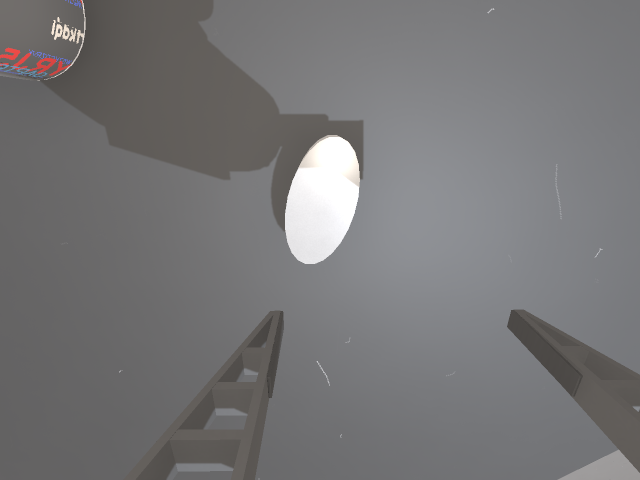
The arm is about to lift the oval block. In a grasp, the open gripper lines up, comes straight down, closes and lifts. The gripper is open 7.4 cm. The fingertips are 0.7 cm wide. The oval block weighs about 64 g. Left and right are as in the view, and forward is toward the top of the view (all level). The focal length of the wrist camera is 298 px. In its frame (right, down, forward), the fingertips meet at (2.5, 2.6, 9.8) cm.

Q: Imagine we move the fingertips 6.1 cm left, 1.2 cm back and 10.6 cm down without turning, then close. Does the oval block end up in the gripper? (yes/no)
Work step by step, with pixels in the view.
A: Open fingertips: (211, 239) and (321, 238)
Their height above the table: 0.6 cm
Way in: a finger hits the oval block at (322, 248).
Answer: no

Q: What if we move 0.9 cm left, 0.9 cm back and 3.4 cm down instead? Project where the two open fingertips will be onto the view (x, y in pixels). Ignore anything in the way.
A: (273, 290) and (438, 289)

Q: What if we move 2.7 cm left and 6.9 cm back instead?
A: (224, 459) and (404, 458)

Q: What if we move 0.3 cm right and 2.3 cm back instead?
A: (294, 373) and (502, 372)

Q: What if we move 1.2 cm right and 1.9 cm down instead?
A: (321, 290) and (512, 289)
